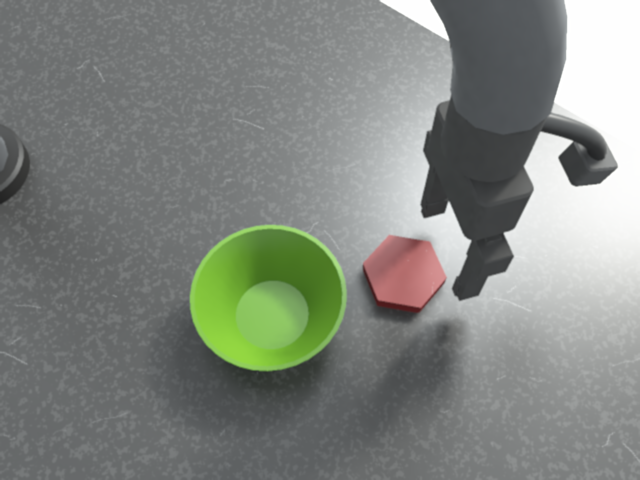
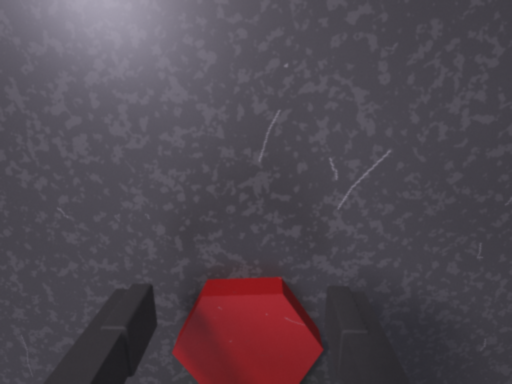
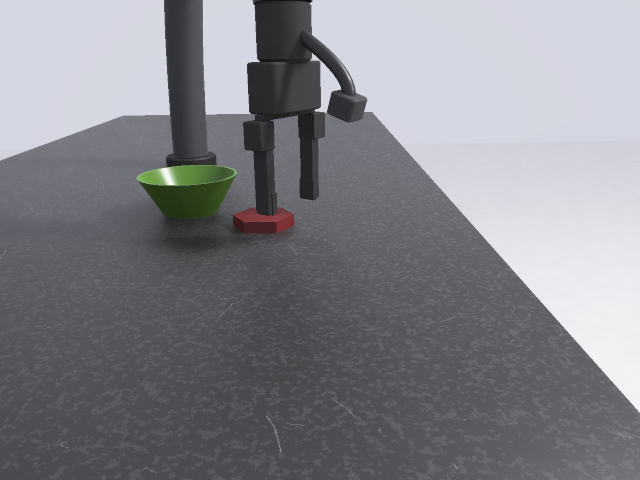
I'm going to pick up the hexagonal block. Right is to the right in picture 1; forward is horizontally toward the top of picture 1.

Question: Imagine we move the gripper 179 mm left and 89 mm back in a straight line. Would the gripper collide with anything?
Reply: Yes.
